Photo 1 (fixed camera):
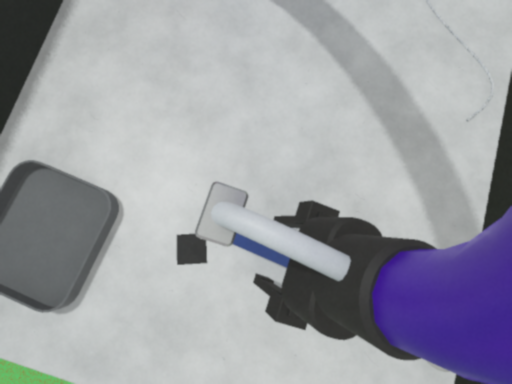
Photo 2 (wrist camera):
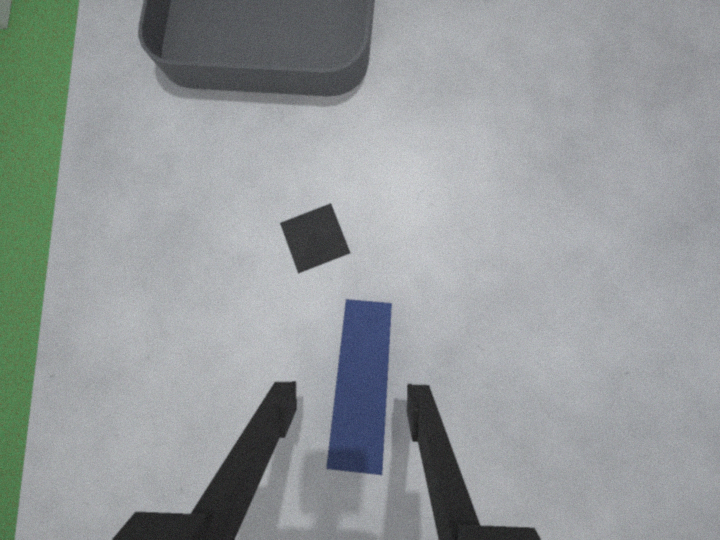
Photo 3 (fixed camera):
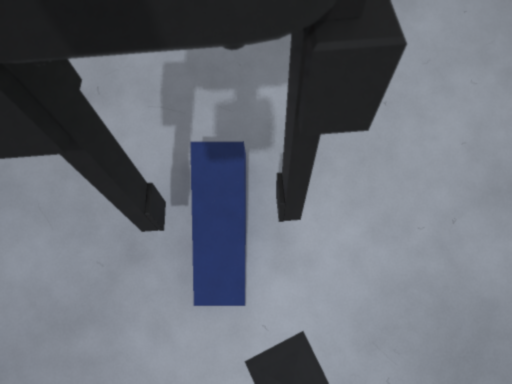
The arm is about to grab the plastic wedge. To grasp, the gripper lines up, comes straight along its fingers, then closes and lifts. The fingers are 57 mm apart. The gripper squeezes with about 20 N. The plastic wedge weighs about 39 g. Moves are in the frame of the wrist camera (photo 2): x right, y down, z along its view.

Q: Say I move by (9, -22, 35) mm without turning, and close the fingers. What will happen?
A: It's held firmly, and lifts cleanly.

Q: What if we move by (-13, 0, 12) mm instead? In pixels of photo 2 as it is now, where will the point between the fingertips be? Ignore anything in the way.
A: (328, 387)

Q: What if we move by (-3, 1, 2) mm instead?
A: (346, 396)
